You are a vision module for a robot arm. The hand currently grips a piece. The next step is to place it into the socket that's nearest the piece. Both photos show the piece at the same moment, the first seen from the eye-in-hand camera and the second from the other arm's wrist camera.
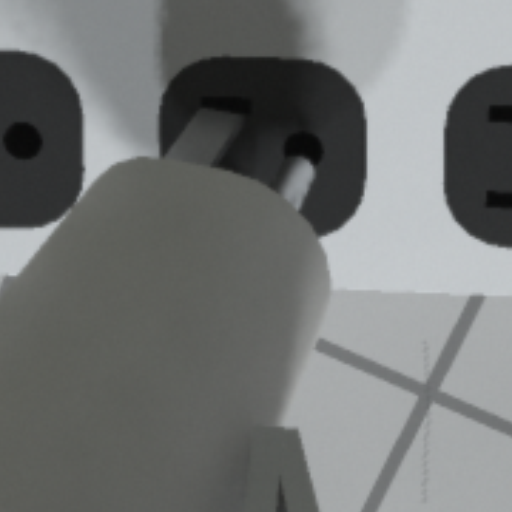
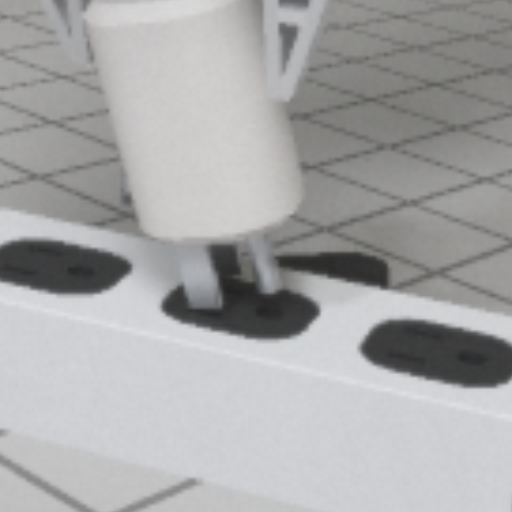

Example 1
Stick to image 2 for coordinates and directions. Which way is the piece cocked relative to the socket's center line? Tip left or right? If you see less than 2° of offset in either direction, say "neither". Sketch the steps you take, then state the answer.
Tip at (242, 291)
50 mm back along its center line: (183, 53)
If it were straight, that would be at (265, 42)
The difference has a component of 80.6 px left
At about 5.43 px/mm, that's 80.6 / 5.43 = 14.8 mm
Its back end leans asin(14.8 / 50) = 17° that way, so its tip points right
So: right
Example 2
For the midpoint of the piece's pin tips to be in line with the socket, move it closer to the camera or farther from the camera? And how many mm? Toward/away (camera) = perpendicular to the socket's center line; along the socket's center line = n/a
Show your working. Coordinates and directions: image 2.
Image 2: tip at (242, 291), socket at (241, 306)
Image 1: tip at (259, 160), socket at (261, 149)
Let g be the gap along the axis, d the offset away from image 2's camera, and s the offset to the right in image 2
s ≈ 0.0 mm
In image 2 it looks 3.1 mm out along the axis: 0.92 g + 0.39 d = 3.1
In image 1 it looks 1.5 mm out along the axis: 0.46 g - 0.77 d - 0.44 s = 1.5
Solving: g = 3.3 mm, d = 0.1 mm
So: 0.1 mm closer
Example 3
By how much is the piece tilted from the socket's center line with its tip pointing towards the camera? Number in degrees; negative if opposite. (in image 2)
-5
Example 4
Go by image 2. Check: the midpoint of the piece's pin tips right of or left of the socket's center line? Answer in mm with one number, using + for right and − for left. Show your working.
Tip at (242, 291), socket at (241, 306)
Gap along the axis ≈ 3.3 mm
Pushed straight in, it lands at (241, 306)
Its miss has a component of 0.1 px left
Scale that way ≈ 5.08 px/mm
Offset = 0.1 / 5.08 = 0.0 mm
So: 0.0
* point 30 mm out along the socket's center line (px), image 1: (232, 278)
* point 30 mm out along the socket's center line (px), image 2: (254, 162)
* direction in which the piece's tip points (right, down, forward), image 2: [0.22, 0.88, 0.42]
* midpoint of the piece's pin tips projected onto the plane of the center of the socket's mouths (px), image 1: (261, 149)
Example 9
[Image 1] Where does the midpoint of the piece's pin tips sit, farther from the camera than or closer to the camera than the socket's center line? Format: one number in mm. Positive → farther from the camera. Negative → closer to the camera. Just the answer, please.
0.0
